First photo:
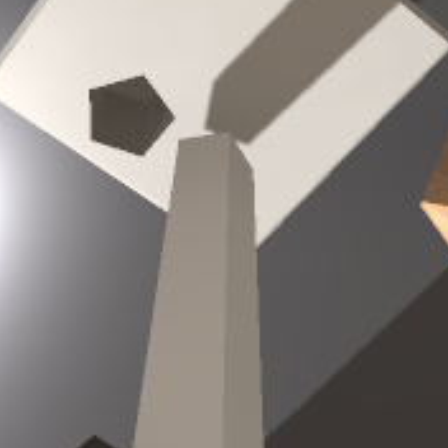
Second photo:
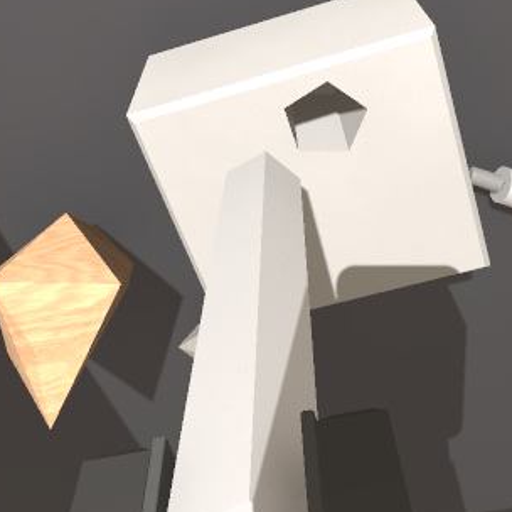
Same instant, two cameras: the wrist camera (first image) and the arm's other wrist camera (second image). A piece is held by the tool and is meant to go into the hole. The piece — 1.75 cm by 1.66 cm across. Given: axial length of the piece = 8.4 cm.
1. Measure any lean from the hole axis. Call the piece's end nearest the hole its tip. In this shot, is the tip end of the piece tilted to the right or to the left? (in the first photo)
It's tilted to the right.
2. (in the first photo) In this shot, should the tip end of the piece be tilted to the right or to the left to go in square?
It should be tilted to the left.
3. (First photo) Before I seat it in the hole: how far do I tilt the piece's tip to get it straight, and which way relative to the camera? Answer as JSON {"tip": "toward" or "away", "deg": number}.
{"tip": "away", "deg": 6}
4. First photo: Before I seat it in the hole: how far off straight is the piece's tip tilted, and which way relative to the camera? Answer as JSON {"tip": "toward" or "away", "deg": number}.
{"tip": "toward", "deg": 6}
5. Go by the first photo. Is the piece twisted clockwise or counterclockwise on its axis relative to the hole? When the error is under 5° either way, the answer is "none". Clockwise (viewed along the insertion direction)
none
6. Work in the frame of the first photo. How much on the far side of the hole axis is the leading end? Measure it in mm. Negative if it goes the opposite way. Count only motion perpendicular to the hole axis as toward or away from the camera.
6
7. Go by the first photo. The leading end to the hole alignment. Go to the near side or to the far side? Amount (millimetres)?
6 mm to the near side
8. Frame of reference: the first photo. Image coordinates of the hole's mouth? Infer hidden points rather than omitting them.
(128, 116)
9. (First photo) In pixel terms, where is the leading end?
(210, 164)
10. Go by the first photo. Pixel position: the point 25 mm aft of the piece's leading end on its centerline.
(205, 243)
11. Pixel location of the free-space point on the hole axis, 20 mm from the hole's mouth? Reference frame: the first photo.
(121, 158)
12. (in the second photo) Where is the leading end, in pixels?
(262, 186)
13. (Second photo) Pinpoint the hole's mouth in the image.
(325, 120)
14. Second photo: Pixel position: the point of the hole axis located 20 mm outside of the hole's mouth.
(335, 166)
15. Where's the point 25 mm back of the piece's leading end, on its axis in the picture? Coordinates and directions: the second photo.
(259, 247)
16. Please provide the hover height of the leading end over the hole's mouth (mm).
11
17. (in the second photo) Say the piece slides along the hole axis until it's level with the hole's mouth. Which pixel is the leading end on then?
(261, 160)
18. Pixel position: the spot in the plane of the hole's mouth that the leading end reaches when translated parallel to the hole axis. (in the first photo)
(208, 141)
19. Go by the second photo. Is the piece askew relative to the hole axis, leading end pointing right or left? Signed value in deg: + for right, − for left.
1
